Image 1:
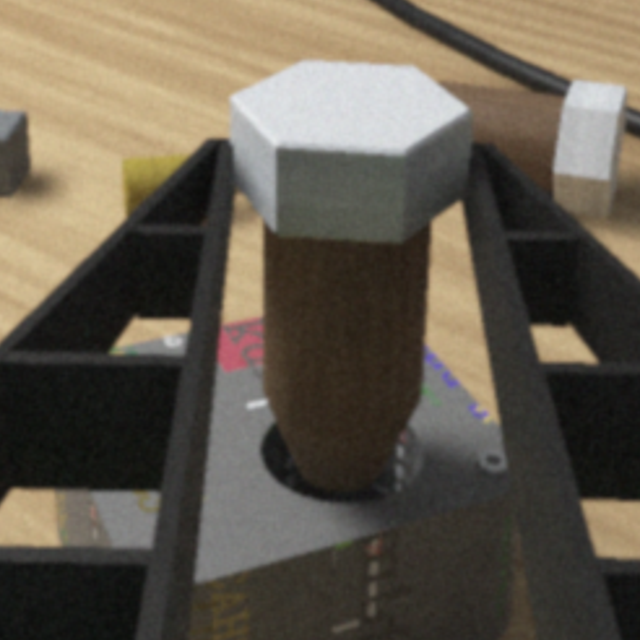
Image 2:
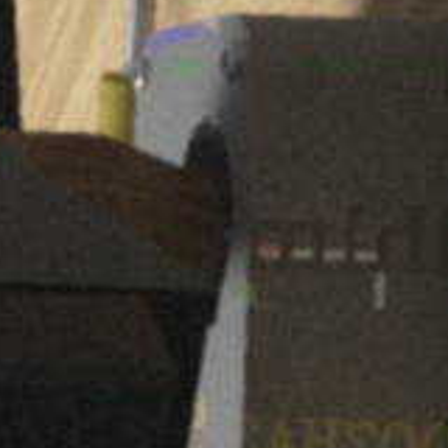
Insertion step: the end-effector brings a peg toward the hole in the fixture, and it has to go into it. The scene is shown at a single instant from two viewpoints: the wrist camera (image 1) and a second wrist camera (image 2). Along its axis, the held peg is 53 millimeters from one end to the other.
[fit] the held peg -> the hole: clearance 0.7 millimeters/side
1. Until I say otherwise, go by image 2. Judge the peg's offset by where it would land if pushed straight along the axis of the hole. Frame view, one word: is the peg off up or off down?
down

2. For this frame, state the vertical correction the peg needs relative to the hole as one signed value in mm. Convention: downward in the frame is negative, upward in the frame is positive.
+1.7 mm

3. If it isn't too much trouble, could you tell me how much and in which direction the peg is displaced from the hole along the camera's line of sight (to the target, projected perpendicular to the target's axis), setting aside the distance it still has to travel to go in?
2.8 mm toward the camera
